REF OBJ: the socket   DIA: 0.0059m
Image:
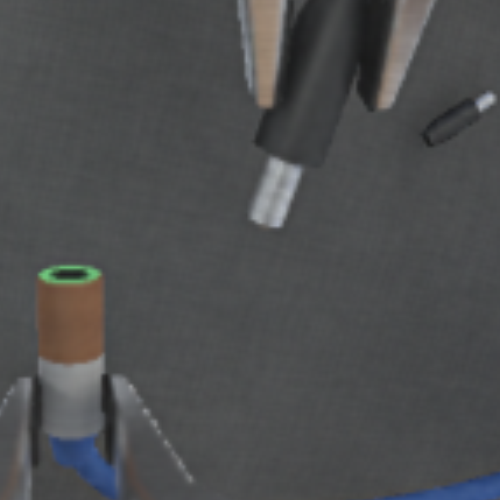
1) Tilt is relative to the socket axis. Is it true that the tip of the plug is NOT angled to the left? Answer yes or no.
no
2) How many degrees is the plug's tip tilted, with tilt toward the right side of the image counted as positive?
-18°
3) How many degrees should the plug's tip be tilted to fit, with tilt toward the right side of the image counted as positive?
18°
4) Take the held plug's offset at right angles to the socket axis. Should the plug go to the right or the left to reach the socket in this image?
The left
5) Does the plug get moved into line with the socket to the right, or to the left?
left
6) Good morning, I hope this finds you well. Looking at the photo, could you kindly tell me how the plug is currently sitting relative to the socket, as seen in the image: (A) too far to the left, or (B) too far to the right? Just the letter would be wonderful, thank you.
B
